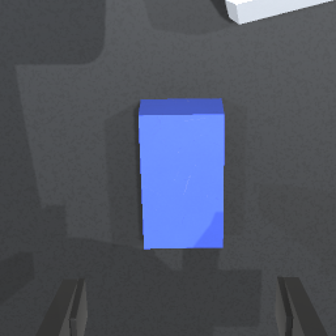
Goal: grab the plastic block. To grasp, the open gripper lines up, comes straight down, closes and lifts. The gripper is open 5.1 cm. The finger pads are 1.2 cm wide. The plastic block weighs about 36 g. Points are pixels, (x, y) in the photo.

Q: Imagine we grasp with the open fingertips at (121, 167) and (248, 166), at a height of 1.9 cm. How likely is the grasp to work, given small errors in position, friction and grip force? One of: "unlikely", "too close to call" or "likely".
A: too close to call
